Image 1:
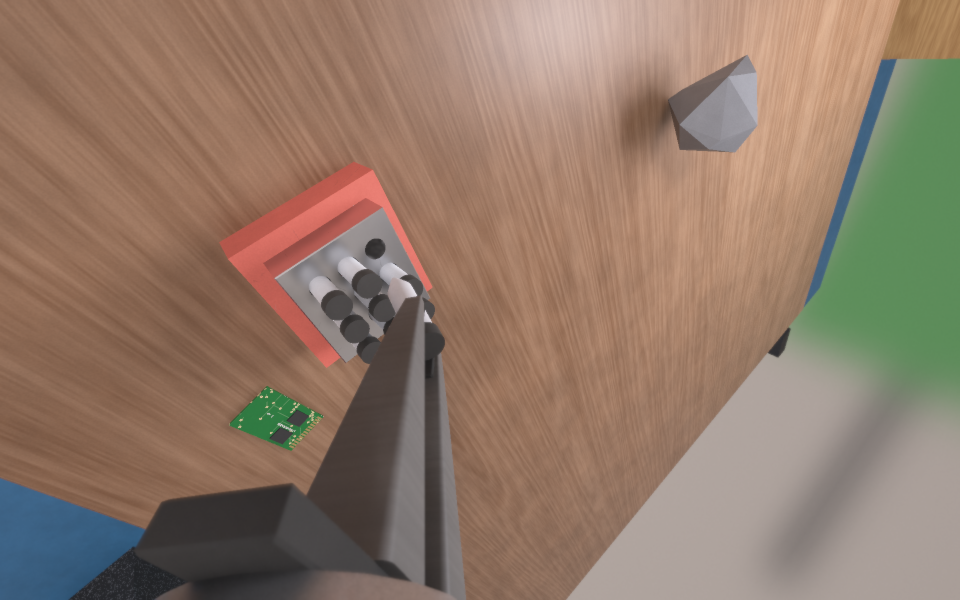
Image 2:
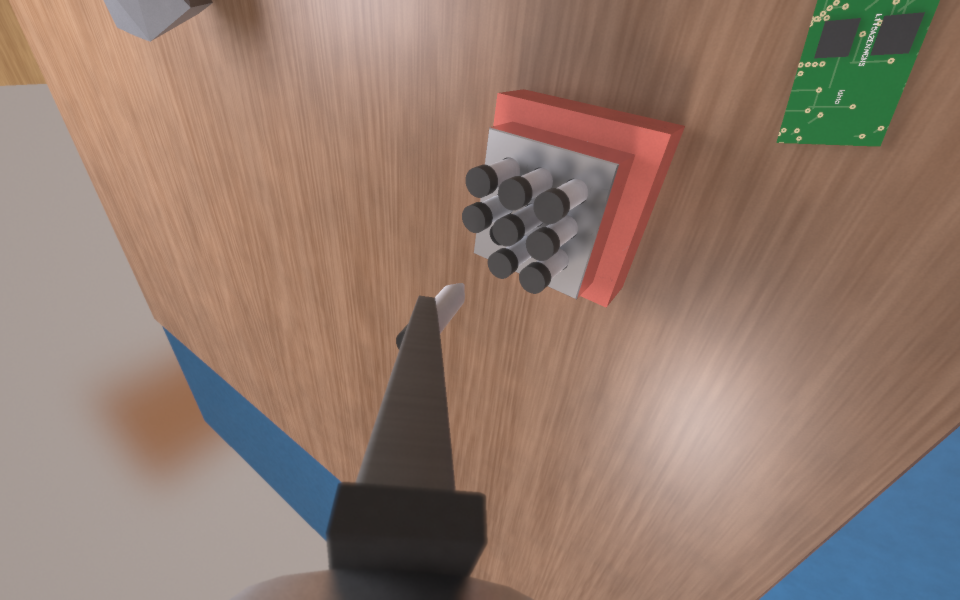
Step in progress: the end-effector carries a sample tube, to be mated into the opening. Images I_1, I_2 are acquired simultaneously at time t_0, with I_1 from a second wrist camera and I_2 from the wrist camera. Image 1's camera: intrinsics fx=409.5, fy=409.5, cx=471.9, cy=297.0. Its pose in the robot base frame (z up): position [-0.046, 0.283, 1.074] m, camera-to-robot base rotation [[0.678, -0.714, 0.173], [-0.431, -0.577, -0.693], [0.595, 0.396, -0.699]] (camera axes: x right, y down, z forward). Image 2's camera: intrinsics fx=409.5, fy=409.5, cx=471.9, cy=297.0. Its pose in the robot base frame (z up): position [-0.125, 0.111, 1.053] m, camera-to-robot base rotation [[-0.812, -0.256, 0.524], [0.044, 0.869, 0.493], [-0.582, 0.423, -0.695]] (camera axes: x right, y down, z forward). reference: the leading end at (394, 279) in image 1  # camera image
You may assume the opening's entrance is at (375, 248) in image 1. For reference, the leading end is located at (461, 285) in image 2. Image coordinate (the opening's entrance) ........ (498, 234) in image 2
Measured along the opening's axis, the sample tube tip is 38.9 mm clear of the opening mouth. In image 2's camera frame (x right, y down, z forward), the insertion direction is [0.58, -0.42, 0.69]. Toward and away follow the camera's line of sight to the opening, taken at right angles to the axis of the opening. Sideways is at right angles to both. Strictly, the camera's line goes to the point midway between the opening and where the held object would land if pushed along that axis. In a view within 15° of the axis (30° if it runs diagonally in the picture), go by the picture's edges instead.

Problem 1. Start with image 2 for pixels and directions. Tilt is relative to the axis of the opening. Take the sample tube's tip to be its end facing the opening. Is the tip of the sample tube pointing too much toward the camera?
No
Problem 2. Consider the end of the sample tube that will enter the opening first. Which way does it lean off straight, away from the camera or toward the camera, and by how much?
Away from the camera, 10°
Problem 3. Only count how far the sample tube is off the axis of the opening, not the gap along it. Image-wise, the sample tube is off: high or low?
Low
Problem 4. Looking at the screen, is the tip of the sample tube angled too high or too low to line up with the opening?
Too high
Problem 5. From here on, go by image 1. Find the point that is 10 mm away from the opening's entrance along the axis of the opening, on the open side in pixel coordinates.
(384, 255)
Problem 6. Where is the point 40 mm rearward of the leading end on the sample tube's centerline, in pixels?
(426, 343)
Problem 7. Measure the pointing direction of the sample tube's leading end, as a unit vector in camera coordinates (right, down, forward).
[-0.40, -0.55, 0.74]
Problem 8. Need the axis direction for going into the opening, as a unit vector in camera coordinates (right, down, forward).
[-0.60, -0.40, 0.70]
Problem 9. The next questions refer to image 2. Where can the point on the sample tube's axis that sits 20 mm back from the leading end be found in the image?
(440, 311)
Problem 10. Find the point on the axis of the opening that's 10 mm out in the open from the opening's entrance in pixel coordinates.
(487, 242)
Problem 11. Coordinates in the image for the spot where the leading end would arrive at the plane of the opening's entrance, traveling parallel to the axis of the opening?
(511, 252)
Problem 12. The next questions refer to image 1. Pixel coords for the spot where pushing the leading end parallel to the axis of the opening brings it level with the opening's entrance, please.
(355, 249)
